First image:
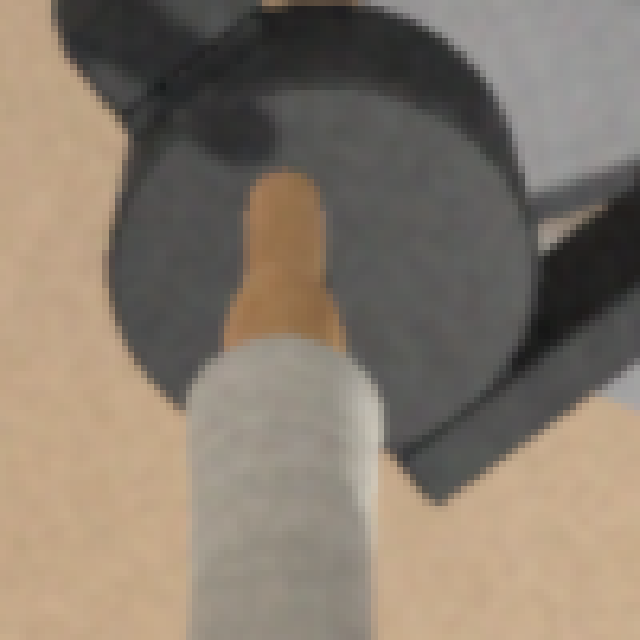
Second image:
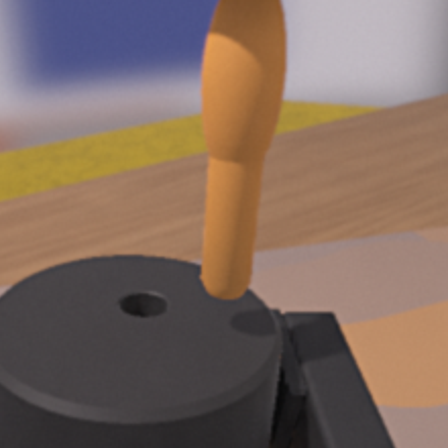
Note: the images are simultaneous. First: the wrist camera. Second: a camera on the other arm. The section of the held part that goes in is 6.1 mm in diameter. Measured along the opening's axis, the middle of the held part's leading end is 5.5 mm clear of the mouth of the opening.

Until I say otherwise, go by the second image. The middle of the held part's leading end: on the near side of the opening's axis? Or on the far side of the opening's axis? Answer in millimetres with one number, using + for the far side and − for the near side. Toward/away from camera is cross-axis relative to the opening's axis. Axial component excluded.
-5
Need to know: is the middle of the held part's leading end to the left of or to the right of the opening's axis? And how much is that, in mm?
Right, 10 mm
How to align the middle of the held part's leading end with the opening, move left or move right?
Left
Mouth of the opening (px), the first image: (290, 284)
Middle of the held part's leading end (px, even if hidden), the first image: (284, 195)
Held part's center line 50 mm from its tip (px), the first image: (281, 576)
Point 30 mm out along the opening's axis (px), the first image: (290, 479)
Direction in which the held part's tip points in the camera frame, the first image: [-0.02, -0.60, 0.80]
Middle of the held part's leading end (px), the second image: (224, 290)
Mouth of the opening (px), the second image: (143, 303)
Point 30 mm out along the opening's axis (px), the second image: (148, 78)
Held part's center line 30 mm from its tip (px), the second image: (247, 29)
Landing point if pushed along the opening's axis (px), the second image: (221, 328)
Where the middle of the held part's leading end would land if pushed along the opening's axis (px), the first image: (285, 166)
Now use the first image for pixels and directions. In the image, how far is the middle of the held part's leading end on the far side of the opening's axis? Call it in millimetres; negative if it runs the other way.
-12
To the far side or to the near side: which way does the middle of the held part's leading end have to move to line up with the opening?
Far side
